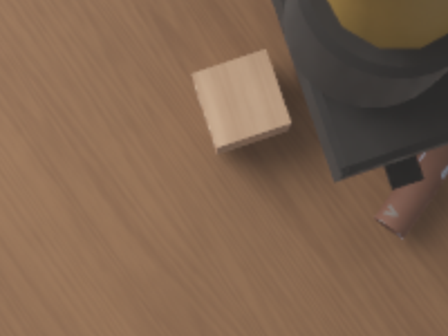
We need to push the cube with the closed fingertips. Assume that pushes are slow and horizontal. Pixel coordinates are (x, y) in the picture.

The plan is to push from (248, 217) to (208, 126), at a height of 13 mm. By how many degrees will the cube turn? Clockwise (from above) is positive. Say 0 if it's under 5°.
33
